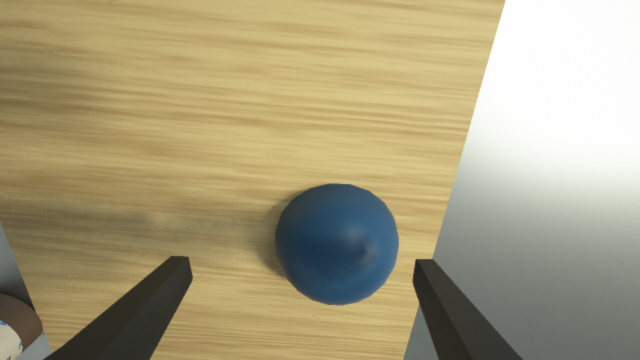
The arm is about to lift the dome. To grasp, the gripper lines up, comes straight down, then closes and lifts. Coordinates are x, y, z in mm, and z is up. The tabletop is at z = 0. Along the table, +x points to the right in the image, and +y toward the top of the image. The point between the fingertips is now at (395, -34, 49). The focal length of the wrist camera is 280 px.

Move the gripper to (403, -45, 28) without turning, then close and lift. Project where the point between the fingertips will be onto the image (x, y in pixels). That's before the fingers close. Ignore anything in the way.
(320, 258)

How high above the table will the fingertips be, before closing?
28 mm

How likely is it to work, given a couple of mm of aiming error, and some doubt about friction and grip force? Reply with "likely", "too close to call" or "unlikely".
unlikely

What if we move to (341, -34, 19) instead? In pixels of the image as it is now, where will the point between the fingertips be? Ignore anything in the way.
(204, 229)

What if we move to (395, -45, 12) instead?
(307, 239)

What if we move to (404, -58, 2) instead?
(323, 249)

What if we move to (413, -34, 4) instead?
(338, 216)
